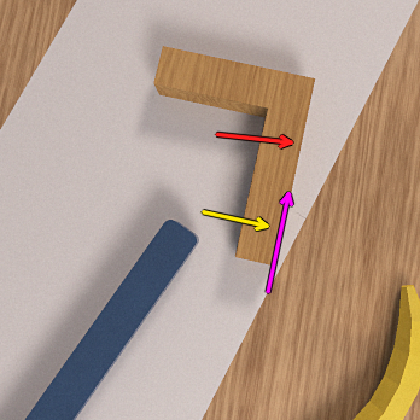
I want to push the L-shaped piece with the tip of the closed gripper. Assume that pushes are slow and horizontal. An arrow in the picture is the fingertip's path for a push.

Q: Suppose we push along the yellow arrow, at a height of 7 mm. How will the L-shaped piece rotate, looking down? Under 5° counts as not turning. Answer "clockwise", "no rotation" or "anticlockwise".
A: anticlockwise
